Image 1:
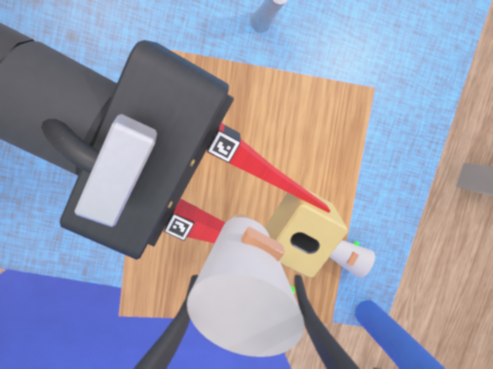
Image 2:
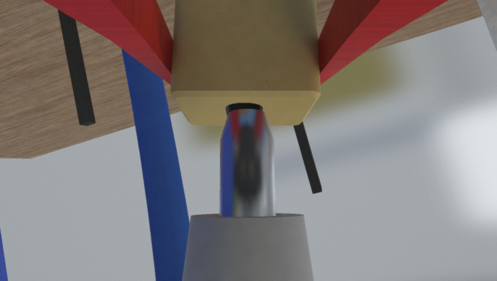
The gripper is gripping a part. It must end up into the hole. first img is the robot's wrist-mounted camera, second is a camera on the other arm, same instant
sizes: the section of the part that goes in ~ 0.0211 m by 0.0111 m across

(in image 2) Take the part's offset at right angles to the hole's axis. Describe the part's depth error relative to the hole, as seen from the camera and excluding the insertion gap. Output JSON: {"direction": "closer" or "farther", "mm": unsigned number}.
{"direction": "closer", "mm": 50.5}

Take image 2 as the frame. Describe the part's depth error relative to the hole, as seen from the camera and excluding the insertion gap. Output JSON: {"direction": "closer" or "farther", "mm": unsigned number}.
{"direction": "closer", "mm": 50.5}
